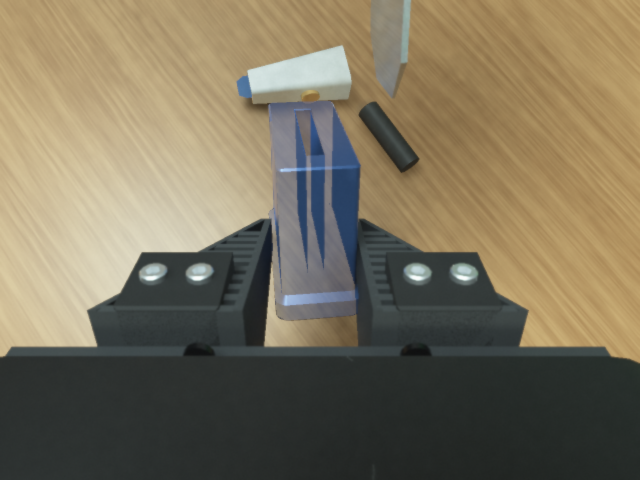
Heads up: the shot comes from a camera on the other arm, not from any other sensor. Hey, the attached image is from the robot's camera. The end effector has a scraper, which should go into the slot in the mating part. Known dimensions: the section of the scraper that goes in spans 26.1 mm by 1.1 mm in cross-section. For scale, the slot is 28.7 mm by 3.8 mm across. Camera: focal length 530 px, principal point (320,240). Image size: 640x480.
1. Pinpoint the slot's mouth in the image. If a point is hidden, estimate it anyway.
(308,129)

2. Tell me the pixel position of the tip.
(385,88)

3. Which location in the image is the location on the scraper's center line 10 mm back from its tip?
(387,34)

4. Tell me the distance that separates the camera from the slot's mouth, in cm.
12.1 cm

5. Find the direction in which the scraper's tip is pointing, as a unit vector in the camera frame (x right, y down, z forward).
[0.03, 0.85, 0.53]

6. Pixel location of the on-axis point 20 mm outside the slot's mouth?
(307,35)

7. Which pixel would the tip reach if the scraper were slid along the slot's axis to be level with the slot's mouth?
(381,144)

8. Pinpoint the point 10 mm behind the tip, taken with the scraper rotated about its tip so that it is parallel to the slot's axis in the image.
(388,34)

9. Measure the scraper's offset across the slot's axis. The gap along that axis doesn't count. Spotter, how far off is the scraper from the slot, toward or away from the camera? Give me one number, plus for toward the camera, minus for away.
+8 mm

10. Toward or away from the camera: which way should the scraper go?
Away from the camera

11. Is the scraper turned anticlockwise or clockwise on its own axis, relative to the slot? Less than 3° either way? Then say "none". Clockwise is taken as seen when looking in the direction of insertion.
none

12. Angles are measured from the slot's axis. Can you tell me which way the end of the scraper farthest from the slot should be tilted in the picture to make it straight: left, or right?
Right
